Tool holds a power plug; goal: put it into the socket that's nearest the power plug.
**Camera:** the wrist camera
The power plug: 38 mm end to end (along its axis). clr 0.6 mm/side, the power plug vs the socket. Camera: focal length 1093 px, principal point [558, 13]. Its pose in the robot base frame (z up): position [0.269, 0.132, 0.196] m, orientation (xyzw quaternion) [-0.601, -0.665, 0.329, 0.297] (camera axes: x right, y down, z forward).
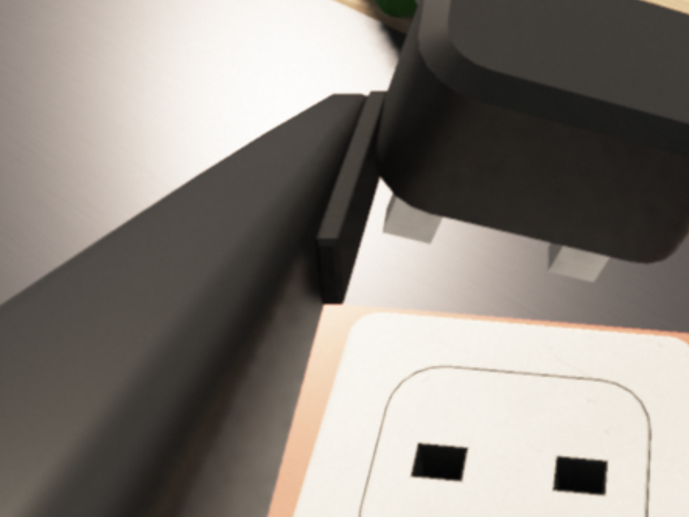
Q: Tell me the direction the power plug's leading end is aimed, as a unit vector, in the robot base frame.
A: [-0.01, -0.35, -0.94]
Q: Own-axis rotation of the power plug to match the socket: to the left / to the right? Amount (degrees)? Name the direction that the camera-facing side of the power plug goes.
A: left, 6 degrees
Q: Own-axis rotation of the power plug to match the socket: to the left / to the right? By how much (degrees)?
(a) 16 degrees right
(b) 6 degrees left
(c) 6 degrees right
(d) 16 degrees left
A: b
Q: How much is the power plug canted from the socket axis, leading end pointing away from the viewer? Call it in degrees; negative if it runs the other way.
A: 5
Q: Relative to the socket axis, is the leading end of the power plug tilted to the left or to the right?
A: left
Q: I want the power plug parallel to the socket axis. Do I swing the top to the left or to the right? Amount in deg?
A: left, 20 degrees
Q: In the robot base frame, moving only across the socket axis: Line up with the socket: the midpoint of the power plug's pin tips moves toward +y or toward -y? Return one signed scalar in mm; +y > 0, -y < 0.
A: 1.5
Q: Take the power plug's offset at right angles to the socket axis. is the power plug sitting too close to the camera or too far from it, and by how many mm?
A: too far from the camera, 2.2 mm
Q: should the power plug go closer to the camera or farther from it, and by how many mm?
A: closer to the camera, 2.2 mm
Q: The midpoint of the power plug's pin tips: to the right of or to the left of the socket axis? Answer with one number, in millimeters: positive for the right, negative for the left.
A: -1.1
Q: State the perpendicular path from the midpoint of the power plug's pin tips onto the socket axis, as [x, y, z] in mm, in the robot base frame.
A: [1.9, 1.5, 0.0]
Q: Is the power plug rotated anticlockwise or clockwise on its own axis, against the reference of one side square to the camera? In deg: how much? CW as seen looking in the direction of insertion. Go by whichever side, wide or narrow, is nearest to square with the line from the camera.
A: anticlockwise, 19 degrees
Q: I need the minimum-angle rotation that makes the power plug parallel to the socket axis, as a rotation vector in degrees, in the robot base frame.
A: [20, -1, 0]
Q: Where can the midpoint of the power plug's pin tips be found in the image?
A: [489, 247]
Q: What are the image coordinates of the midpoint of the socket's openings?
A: [509, 468]
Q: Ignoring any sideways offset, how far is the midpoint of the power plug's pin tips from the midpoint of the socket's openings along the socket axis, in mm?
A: 48.9 mm
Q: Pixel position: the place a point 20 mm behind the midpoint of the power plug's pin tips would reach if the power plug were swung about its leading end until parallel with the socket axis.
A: [483, 134]
